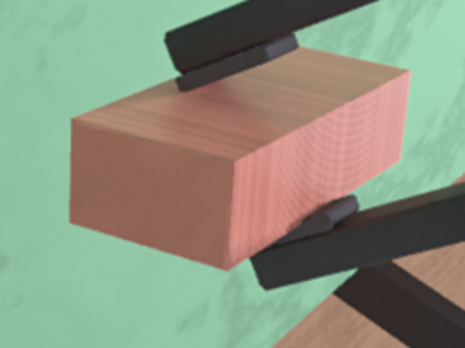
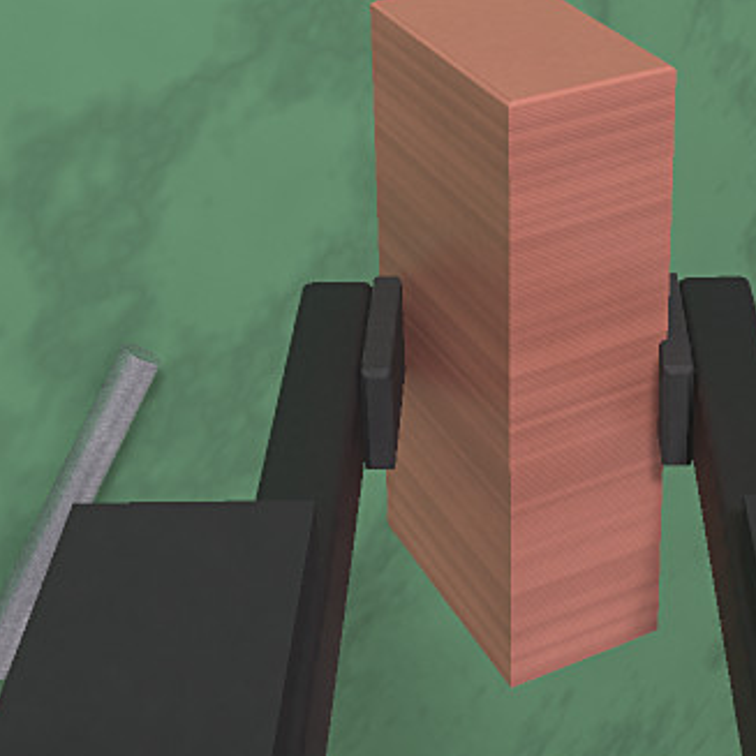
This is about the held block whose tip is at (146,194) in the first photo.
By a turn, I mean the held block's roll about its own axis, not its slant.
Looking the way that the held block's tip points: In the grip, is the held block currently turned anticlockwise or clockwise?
Anticlockwise

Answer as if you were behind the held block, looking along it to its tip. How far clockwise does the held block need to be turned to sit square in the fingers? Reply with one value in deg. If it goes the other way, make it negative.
29

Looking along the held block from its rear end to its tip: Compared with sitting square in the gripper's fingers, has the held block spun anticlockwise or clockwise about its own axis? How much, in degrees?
Anticlockwise, 29°
